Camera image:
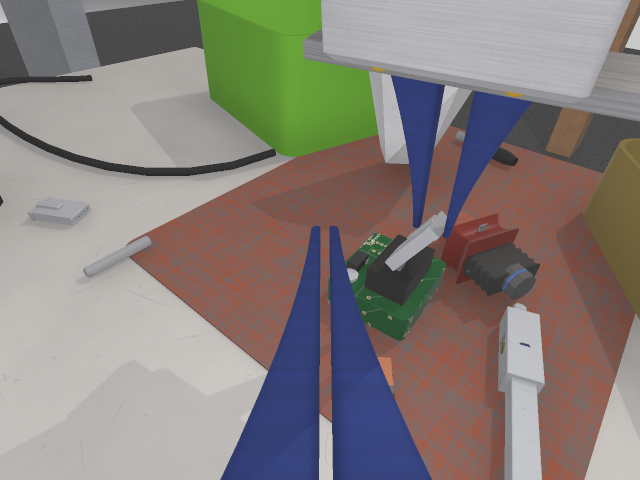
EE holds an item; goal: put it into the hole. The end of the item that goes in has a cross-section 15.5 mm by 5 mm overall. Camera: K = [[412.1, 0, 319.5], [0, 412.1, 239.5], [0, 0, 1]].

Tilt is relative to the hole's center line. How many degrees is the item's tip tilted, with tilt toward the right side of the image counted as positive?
-33°
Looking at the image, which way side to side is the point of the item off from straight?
Left
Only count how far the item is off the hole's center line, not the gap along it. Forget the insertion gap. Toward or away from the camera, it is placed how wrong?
Too much toward the camera
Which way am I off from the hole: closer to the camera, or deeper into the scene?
Closer to the camera.
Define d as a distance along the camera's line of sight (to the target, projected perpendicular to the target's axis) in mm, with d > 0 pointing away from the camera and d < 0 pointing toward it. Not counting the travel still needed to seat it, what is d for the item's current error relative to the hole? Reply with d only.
-3.9
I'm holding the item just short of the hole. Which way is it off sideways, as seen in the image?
Left.
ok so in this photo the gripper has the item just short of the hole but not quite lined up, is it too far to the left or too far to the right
too far to the left
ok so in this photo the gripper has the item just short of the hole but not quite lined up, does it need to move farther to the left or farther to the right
farther to the right
